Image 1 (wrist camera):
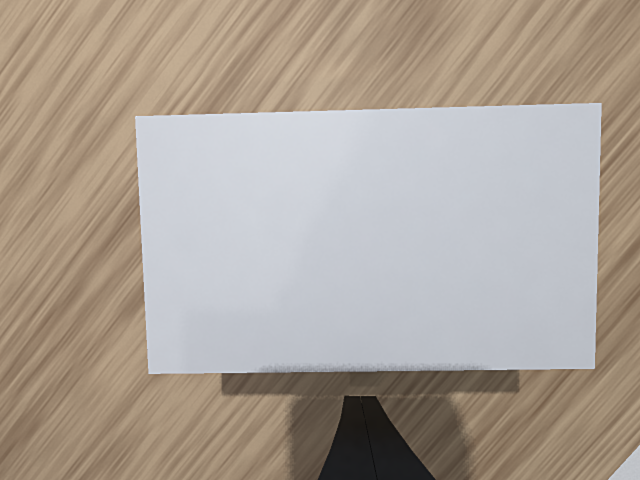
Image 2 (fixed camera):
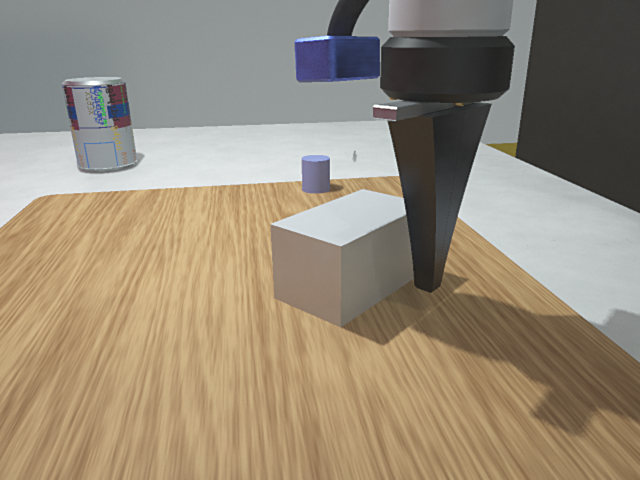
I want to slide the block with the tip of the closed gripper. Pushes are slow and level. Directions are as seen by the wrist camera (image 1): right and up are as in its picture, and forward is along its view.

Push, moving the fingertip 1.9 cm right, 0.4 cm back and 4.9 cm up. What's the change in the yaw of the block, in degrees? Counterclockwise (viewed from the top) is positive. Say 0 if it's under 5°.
21

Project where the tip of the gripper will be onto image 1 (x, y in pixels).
(422, 258)

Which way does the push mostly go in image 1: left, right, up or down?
up
